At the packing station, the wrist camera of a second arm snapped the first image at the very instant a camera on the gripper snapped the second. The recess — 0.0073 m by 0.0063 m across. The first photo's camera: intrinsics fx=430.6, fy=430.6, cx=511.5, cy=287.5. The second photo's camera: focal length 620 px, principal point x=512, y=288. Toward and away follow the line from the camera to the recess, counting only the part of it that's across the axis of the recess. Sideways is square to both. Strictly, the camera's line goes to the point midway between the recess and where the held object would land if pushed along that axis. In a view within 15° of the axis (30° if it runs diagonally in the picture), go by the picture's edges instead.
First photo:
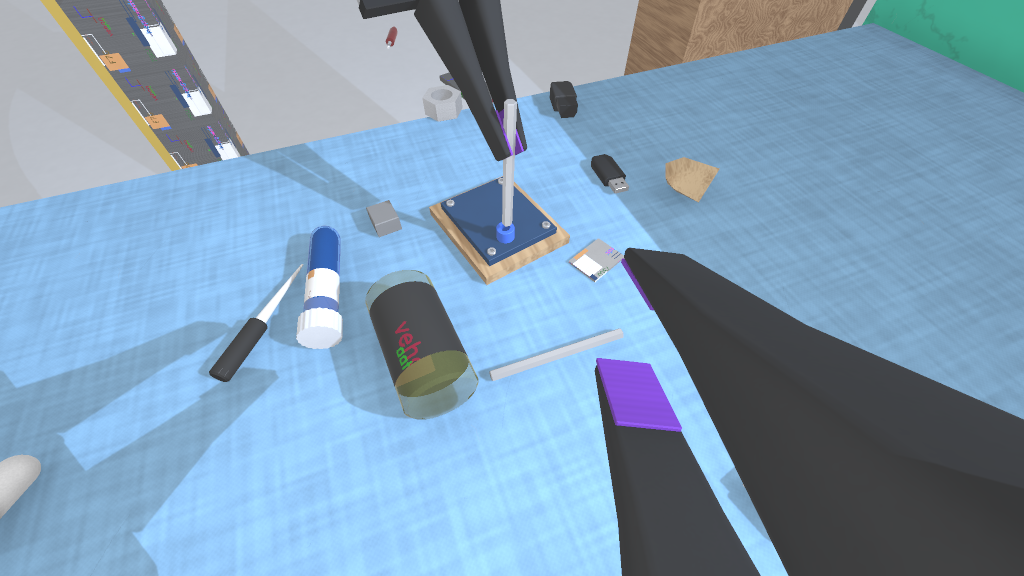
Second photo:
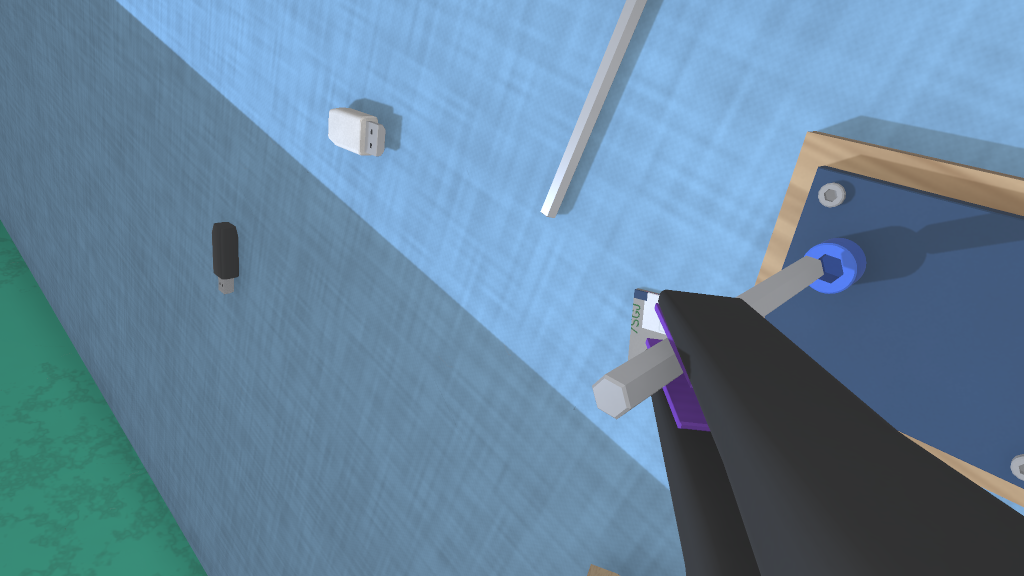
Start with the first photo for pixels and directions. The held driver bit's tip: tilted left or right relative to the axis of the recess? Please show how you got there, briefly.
Tip at x=507, y=223
50 mm back along its center line: x=508, y=158
If it were straight, that would be at x=505, y=159
The difference has a component of 3.2 px right
At about 1.76 px/mm, that's 3.2 / 1.76 = 1.8 mm
Its rear end leans asin(1.8 / 50) = 2° that way, so its tip points left
So: left

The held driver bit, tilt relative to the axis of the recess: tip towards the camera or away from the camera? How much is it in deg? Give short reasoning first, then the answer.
If it were straight, the held driver bit would be seen about 46° from end-on
It's seen about 47° from end-on
Its rear end leans 47 - 46 = 1° away from the camera, so its tip points towards the camera
So: towards, 1°

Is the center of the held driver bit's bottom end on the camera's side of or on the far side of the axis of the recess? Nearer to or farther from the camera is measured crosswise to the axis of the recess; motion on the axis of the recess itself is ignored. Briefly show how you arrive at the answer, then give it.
The first photo: tip at x=507, y=223, recess at x=505, y=227
The second photo: tip at x=810, y=268, recess at x=827, y=268
Let g be the gap along the axis, d the offset away from the first photo's camera, and s the offset to the right in the first photo
s ≈ 1.3 mm
In the first photo it looks 2.5 mm out along the axis: 0.71 g + 0.7 d = 2.5
In the second photo it looks -2.1 mm across the axis (down is positive): 1.0 d + 0.07 s = -2.1
Solving: g = 5.7 mm, d = -2.2 mm
So: camera's side

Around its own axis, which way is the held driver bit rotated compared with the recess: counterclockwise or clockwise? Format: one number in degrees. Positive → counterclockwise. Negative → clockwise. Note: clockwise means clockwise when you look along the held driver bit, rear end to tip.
0

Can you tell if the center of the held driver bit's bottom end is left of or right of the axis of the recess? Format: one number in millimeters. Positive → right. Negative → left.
1.3

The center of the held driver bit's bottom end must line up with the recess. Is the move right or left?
left

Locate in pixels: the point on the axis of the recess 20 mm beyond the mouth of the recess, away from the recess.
x=504, y=204

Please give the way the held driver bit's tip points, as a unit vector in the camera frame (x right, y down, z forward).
[-0.03, 0.62, 0.78]

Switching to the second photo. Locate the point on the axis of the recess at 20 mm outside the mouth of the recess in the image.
x=800, y=285

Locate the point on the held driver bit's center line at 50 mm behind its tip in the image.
x=716, y=329

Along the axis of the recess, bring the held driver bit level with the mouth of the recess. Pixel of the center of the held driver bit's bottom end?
x=817, y=264

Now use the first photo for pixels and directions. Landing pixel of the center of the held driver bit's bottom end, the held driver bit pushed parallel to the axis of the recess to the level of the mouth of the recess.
x=507, y=229
